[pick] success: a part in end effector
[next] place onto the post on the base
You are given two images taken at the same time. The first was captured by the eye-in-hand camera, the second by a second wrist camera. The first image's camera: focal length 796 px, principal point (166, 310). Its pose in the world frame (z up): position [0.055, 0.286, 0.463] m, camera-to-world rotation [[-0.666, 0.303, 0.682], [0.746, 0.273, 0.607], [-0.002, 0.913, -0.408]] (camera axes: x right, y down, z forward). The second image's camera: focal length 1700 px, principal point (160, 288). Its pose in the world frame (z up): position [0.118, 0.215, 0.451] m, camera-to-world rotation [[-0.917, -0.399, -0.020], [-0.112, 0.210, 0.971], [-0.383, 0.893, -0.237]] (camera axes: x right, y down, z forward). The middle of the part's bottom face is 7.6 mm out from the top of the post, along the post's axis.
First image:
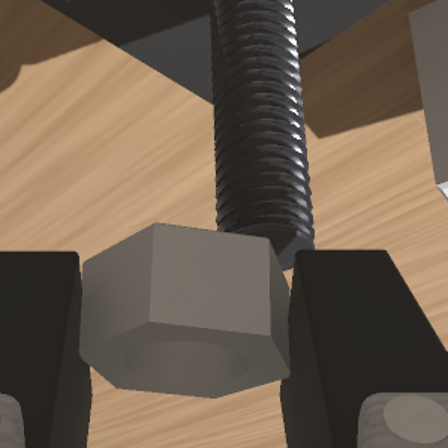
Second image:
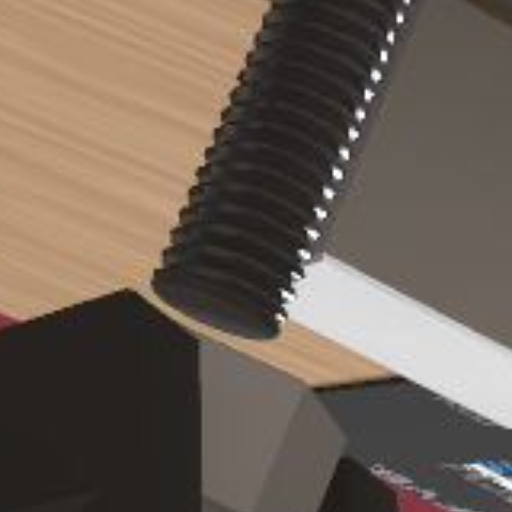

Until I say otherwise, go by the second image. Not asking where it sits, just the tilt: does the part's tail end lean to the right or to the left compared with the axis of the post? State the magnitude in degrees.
1° left
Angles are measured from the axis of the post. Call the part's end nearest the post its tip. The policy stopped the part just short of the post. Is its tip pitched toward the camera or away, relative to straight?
Its tip is pitched away from the camera.
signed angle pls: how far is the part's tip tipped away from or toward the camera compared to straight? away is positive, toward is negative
+2°
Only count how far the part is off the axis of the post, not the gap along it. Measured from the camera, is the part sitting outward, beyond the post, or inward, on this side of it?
Inward
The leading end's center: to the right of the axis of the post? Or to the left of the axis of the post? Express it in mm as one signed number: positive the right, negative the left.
2
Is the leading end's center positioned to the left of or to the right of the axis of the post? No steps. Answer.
right
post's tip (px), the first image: (266, 253)
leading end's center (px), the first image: (188, 273)
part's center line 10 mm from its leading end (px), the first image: (186, 362)
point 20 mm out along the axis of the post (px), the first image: (274, 415)
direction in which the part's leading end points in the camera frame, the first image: [0.04, -0.91, 0.41]
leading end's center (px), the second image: (212, 372)
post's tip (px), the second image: (213, 312)
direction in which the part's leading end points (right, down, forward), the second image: [0.40, -0.88, 0.26]
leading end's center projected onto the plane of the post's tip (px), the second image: (250, 281)
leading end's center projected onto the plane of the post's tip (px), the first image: (188, 210)
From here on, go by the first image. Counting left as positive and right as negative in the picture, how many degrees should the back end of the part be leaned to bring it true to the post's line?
-2°
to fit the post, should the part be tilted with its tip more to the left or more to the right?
left
